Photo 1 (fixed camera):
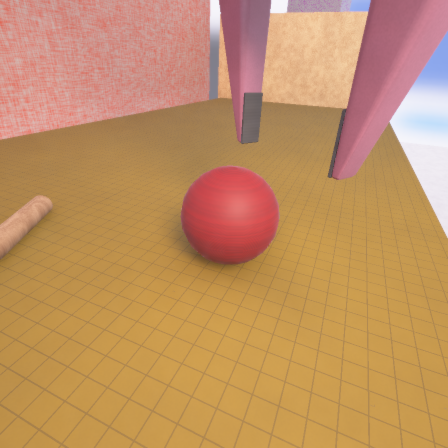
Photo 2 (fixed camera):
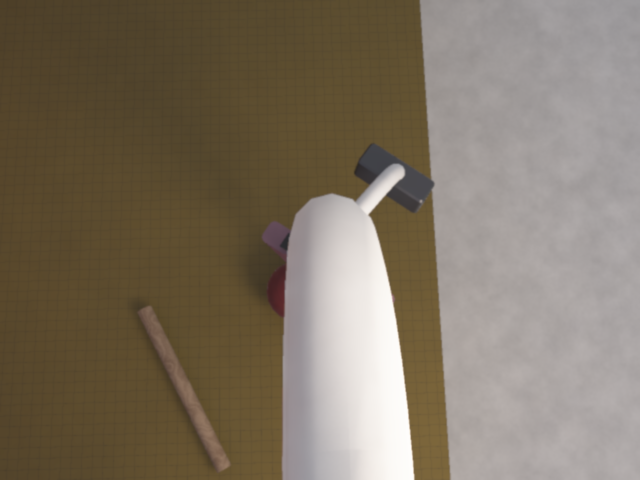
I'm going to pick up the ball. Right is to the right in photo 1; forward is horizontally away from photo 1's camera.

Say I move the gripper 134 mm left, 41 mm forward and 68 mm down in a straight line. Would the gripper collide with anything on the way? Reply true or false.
true
